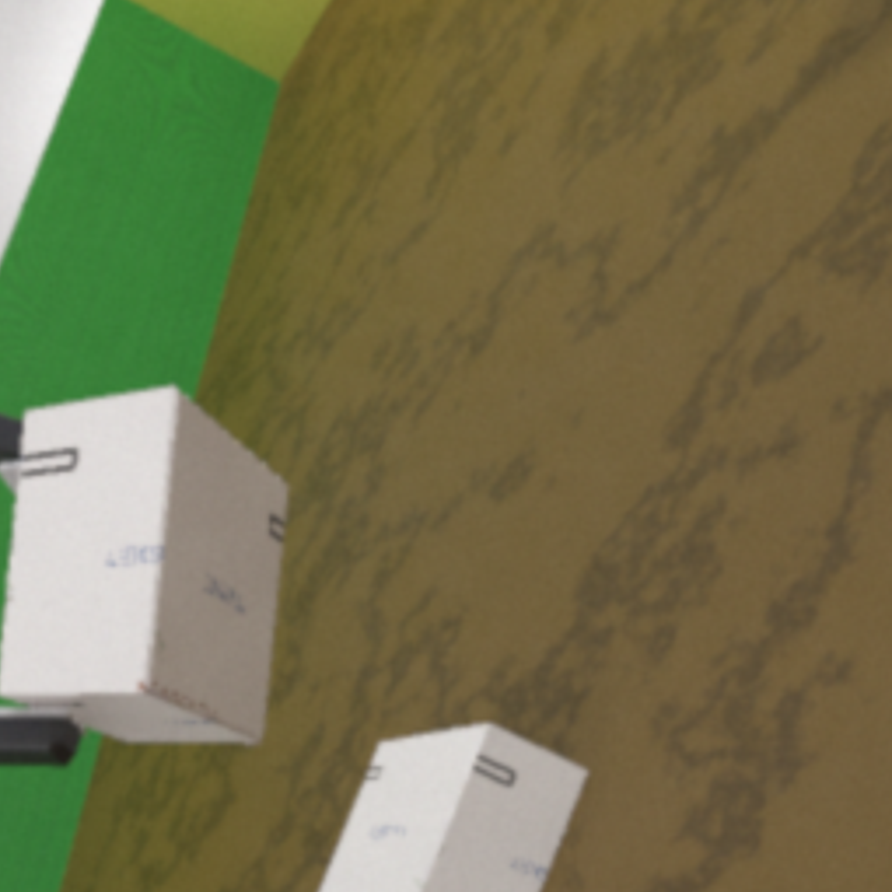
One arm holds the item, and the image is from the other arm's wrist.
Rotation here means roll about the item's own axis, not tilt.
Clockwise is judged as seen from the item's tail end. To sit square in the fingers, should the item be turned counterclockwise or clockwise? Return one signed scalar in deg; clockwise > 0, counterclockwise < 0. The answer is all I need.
-19
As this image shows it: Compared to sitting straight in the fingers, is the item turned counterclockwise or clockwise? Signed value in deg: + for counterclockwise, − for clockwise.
19
